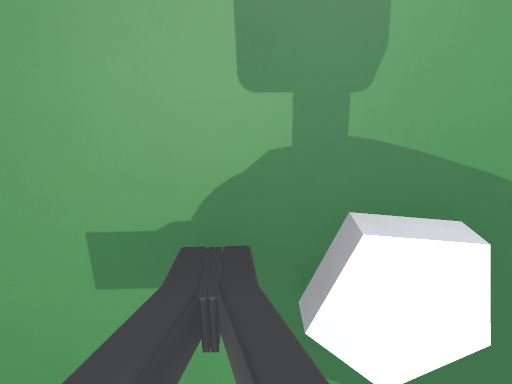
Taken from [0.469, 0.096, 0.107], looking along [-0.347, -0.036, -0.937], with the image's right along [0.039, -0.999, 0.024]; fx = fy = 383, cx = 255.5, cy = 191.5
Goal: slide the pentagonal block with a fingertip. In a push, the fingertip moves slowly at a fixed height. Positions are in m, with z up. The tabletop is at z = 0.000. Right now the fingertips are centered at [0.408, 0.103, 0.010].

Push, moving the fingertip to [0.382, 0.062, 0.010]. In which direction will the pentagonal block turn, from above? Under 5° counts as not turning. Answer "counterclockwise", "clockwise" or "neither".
counterclockwise
